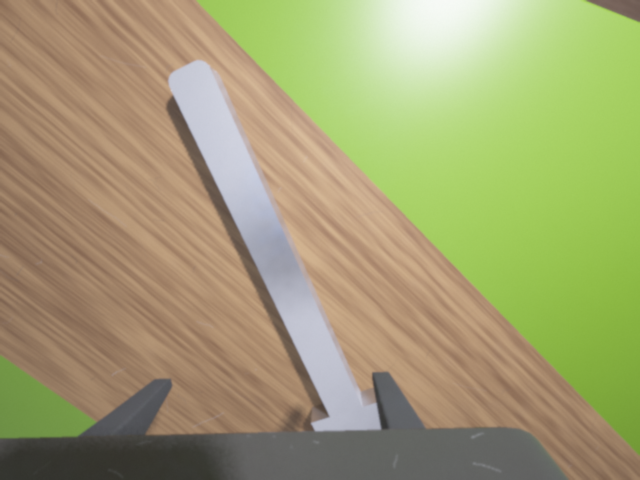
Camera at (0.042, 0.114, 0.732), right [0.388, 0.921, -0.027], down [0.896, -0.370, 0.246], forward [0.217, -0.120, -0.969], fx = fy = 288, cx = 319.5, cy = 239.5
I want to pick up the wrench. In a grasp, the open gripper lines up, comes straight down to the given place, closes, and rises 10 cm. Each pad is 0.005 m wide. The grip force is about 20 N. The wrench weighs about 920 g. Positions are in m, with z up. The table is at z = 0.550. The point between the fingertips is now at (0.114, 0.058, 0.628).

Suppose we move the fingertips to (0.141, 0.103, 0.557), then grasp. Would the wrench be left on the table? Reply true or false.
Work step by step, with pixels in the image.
Open fingertips: (304, 316) and (433, 311)
Their height above the table: 0.007 m
Way in: a finger hits the wrench at (303, 319).
Answer: true

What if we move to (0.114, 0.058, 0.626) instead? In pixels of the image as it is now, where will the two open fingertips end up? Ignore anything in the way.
(175, 377) and (371, 371)

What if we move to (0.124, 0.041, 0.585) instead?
(193, 351) and (338, 346)

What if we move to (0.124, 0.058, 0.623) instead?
(188, 390) and (377, 385)
